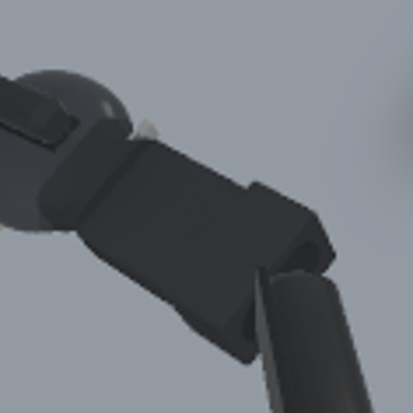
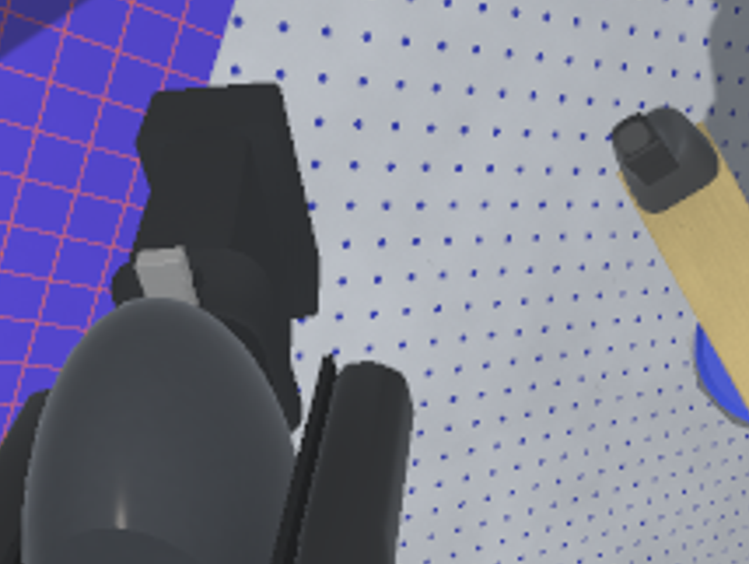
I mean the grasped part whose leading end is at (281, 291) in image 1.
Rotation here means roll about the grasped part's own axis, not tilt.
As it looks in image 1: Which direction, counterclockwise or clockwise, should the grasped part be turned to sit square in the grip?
clockwise

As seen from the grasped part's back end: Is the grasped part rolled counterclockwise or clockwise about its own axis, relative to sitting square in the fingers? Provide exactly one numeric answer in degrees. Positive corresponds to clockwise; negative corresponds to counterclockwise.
2

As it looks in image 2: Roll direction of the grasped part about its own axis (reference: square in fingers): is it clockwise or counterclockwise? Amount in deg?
clockwise, 2°
